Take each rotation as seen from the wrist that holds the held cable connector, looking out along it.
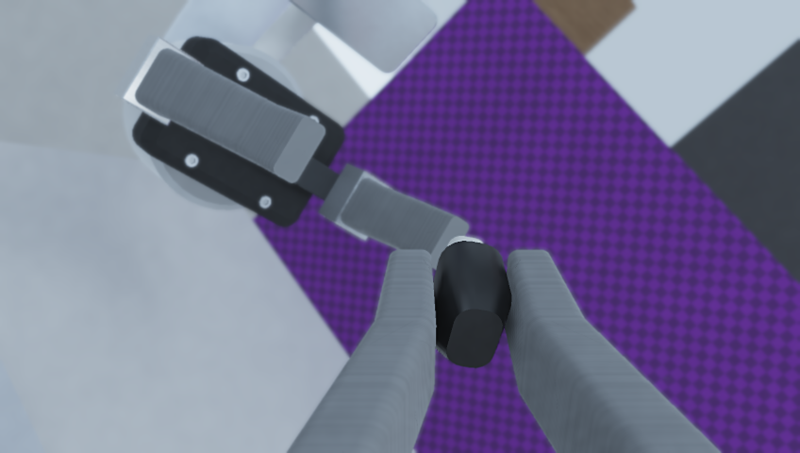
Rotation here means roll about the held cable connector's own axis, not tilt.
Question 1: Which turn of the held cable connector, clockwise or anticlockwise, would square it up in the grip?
Anticlockwise
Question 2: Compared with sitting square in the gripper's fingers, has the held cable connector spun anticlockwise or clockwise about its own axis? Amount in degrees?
Clockwise, 11°
